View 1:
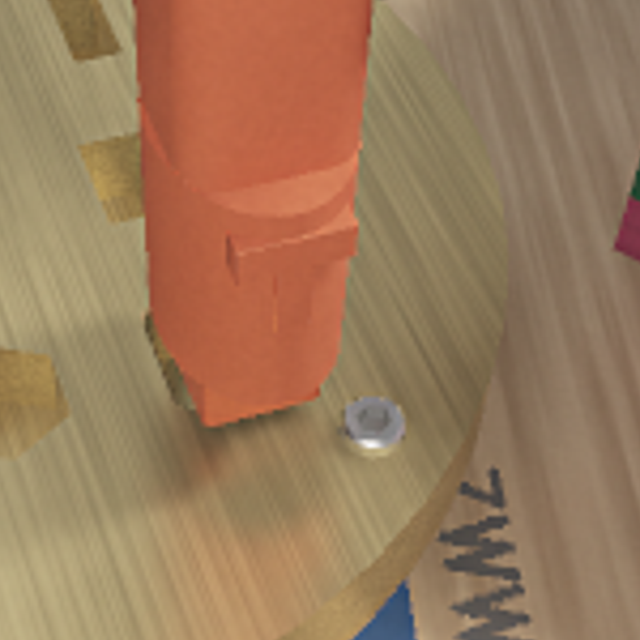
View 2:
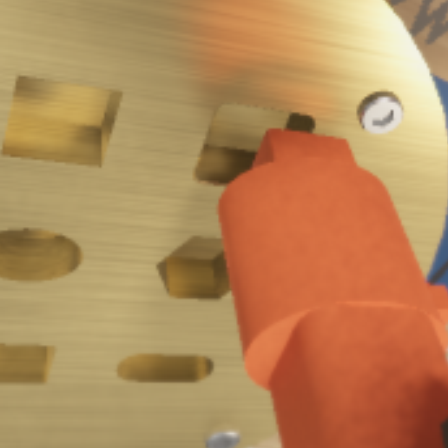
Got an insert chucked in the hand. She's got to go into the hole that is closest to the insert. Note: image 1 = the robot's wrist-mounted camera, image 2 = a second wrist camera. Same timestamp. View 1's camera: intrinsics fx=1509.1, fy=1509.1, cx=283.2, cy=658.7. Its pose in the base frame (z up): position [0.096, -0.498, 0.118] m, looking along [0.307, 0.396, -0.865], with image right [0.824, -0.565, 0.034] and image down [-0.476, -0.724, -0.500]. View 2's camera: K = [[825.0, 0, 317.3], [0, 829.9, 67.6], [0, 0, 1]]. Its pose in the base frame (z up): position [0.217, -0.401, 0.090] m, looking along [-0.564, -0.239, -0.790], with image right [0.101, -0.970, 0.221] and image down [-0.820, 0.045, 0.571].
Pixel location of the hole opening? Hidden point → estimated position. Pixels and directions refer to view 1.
[225, 343]
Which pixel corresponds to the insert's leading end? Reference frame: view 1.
[242, 369]
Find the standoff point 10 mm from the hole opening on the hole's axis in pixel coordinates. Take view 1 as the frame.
[225, 265]
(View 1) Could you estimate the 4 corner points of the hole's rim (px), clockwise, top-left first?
[140, 310], [267, 279], [313, 376], [181, 410]
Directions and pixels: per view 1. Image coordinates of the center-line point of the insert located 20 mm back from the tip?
[246, 200]
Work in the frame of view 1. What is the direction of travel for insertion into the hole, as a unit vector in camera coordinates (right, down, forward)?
[-0.03, 0.50, 0.87]
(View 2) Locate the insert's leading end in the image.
[293, 164]
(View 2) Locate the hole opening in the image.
[254, 149]
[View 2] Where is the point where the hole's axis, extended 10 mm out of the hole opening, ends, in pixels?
[267, 205]
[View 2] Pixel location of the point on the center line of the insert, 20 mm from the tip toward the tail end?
[330, 287]
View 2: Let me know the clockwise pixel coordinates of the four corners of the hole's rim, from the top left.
[220, 102], [316, 117], [284, 191], [192, 181]
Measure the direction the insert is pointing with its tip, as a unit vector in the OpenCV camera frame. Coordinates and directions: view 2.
[-0.22, -0.57, 0.79]
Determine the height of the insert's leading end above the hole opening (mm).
2
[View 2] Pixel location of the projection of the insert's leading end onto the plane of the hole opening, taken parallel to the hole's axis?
[290, 155]
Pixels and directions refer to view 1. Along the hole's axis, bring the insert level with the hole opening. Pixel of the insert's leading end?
[242, 383]
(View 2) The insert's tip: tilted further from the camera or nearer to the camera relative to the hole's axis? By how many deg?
0°
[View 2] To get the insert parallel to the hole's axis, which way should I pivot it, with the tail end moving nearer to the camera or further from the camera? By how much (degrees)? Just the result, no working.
0°
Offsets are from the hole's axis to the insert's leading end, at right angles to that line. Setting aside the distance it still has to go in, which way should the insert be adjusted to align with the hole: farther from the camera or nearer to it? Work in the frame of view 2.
Nearer
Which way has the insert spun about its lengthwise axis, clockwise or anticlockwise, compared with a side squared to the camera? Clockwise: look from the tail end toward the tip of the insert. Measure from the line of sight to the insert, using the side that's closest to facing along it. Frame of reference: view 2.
Clockwise
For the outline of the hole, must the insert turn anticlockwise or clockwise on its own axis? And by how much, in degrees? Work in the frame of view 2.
0°
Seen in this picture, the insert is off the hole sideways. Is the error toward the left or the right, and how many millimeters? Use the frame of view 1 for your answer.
Toward the right, 2 mm
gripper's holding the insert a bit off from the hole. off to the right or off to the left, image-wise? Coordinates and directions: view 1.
to the right
